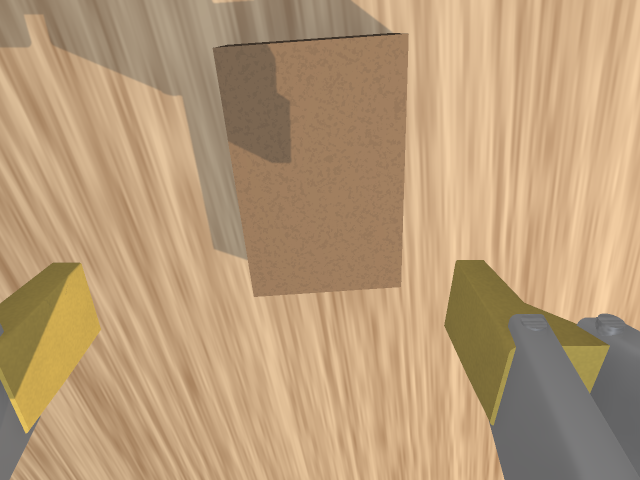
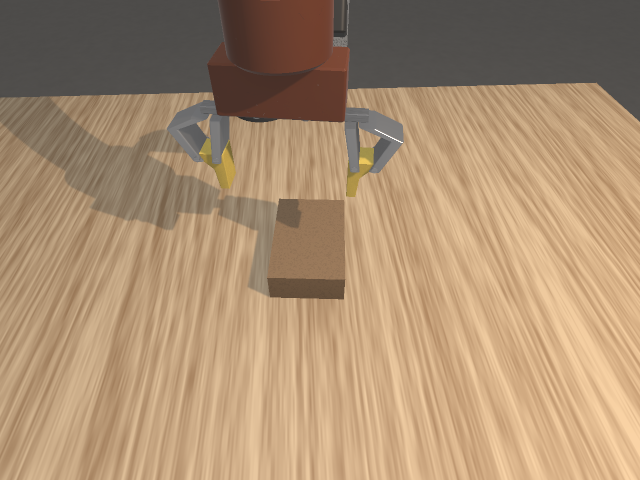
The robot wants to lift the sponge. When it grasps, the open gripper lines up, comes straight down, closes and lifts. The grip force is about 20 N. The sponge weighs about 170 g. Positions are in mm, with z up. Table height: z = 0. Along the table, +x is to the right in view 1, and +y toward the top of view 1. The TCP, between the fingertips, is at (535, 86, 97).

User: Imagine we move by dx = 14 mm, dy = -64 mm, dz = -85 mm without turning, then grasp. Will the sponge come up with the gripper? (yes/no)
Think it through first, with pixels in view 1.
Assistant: Open fingertips: (226, 304) and (409, 302)
Their height above the table: 12 mm
Way in: clear.
Between the pads: nothing. They close 6 mm to the side of it.
Answer: no

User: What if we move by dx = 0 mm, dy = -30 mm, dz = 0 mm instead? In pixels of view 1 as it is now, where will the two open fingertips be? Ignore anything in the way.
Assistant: (117, 382) and (435, 377)

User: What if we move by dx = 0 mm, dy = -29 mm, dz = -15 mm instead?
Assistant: (135, 343) and (423, 339)

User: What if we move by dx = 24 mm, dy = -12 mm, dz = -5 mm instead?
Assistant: (193, 320) and (519, 316)

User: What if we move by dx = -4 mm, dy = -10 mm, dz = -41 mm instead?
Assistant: (140, 255) and (401, 253)
